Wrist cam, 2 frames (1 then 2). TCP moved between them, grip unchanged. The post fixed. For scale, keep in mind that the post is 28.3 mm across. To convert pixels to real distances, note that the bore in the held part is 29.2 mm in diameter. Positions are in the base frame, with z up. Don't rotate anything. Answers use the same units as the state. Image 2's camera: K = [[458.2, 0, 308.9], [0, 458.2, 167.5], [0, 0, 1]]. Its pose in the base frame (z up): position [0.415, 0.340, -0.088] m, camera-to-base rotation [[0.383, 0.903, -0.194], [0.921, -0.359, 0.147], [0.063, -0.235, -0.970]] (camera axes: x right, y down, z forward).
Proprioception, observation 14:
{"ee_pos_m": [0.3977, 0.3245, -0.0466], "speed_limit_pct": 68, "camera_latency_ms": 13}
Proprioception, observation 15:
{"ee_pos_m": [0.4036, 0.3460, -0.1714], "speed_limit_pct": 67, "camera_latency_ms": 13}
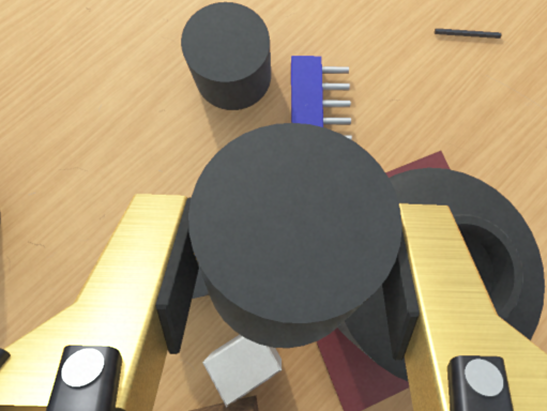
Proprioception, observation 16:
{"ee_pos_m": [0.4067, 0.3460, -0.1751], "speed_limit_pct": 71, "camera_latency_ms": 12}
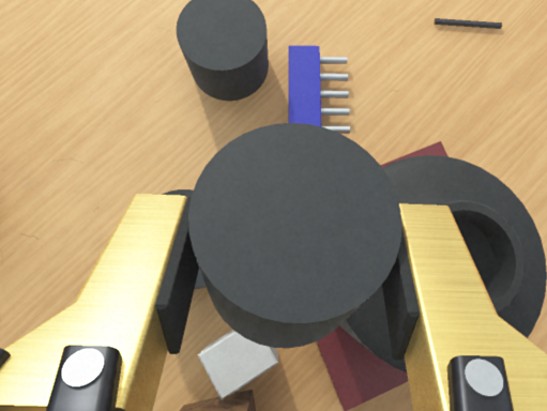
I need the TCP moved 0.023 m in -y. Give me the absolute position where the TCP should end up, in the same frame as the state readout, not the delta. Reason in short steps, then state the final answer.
Now at [0.4067, 0.3460, -0.1751]
Move by [0.0000, -0.0230, 0.0000]
x: 0.4067 + 0.0000 = 0.4067
y: 0.3460 - 0.0230 = 0.3230
z: -0.1751 + 0.0000 = -0.1751
=> [0.4067, 0.3230, -0.1751]
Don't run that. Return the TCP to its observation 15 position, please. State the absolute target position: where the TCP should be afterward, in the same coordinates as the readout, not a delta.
[0.4036, 0.3460, -0.1714]
